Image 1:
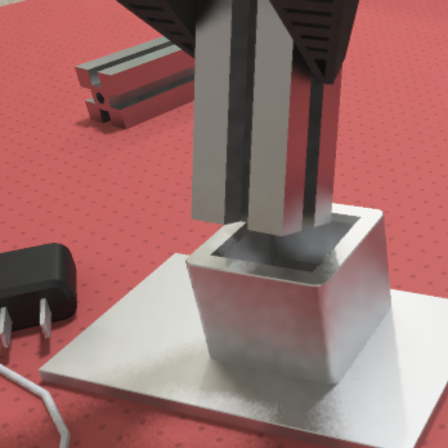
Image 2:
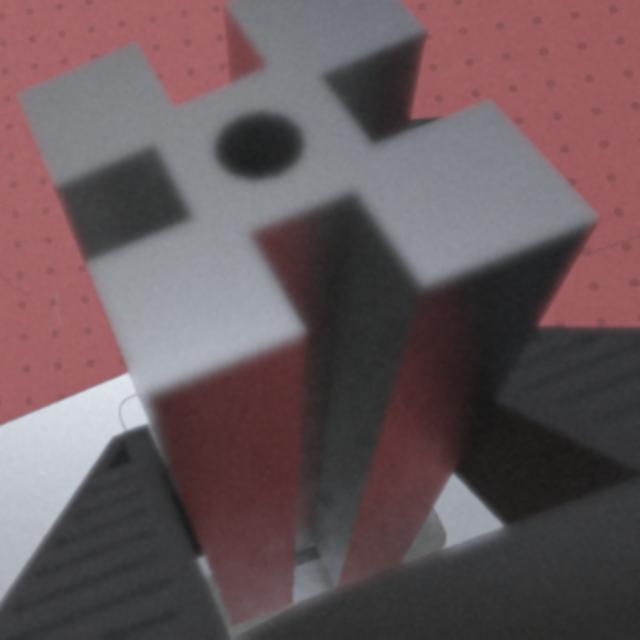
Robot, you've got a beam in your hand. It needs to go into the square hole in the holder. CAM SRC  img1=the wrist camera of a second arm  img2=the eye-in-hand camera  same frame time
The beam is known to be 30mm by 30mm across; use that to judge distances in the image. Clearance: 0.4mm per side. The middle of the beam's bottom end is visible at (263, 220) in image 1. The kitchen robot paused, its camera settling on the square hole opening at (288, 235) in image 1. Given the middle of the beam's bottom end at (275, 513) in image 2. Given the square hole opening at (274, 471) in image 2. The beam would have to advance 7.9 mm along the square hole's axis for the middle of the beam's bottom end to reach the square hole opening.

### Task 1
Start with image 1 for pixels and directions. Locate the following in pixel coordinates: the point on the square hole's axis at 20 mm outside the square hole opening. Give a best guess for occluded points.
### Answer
(278, 177)
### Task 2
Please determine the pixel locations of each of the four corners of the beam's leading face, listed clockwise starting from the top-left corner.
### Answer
(191, 218), (248, 207), (331, 222), (281, 236)
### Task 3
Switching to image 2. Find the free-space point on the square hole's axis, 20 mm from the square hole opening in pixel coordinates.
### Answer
(289, 477)
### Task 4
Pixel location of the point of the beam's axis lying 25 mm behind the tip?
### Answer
(273, 473)
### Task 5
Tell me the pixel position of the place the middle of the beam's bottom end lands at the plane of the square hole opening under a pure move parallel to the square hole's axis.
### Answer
(270, 509)
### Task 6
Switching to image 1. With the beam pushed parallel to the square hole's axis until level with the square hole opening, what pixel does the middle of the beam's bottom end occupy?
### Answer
(268, 243)
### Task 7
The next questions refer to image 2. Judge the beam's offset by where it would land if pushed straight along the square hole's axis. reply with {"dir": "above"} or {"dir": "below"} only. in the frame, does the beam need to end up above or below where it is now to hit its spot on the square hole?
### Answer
{"dir": "above"}
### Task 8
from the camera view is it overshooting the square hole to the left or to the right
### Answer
to the left
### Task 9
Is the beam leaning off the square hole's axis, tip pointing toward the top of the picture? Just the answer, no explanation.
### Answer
no
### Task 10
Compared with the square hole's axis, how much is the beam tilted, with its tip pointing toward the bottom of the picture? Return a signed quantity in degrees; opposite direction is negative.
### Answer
20
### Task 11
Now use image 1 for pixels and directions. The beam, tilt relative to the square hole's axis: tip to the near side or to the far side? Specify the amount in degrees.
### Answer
near side, 16°
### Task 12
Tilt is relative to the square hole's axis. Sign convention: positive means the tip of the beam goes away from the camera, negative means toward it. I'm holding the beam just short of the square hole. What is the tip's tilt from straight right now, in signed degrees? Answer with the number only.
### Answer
-16
